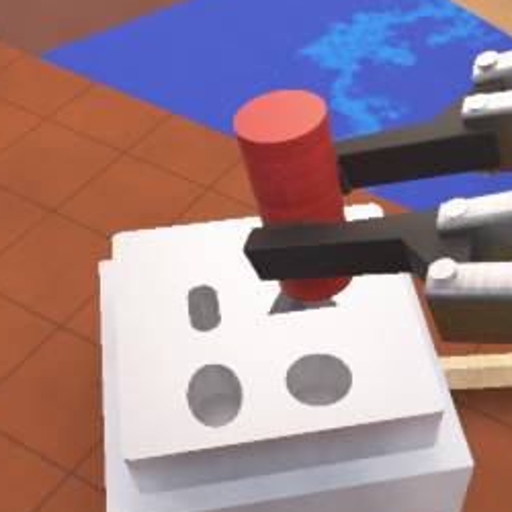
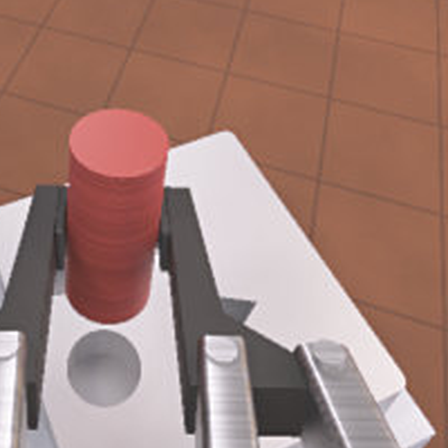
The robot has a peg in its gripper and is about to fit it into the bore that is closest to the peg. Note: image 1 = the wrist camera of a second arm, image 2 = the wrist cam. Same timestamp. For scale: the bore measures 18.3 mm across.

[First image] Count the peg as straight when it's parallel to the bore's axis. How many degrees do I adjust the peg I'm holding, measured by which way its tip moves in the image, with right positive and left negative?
-9°
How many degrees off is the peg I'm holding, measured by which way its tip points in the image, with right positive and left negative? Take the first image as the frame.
9°
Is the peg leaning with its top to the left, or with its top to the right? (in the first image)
Top to the left
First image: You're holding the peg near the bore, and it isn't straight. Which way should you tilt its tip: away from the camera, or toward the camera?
away
